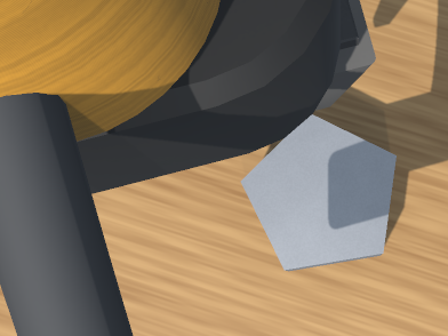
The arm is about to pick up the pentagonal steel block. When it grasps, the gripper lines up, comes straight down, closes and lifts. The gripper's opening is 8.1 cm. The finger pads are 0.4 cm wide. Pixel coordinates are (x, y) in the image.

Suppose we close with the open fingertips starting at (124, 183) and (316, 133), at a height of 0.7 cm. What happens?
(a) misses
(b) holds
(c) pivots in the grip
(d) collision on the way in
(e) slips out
d
